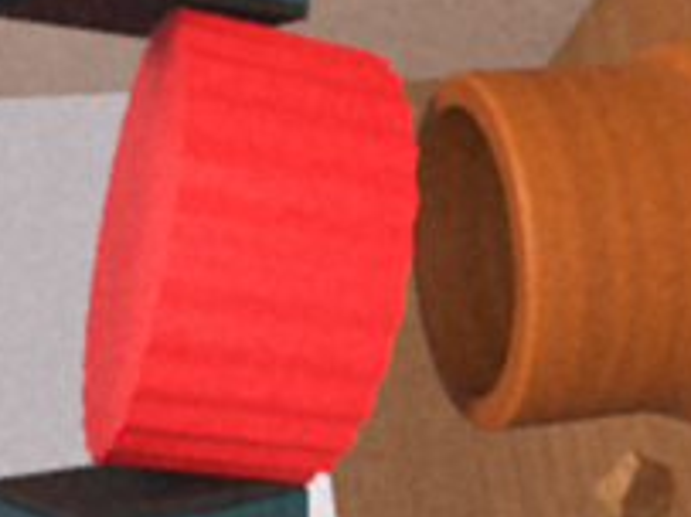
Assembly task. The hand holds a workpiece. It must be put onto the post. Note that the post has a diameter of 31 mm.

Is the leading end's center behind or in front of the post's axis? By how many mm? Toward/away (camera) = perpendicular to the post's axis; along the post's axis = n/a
4.5 mm behind

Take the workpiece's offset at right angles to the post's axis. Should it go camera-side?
Yes.

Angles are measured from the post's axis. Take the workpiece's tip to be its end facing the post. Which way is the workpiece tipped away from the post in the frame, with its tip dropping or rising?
dropping

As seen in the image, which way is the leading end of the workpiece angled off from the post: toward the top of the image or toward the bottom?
bottom

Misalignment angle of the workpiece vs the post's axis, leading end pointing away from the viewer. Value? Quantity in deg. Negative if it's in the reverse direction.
7.4

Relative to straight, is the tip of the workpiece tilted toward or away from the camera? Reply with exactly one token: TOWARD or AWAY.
AWAY
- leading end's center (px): (325, 264)
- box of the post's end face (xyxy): [409, 79, 526, 425]
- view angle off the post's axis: 71.3°
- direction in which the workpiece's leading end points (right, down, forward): [0.93, 0.16, 0.34]
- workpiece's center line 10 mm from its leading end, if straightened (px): (211, 274)
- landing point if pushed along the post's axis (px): (443, 254)
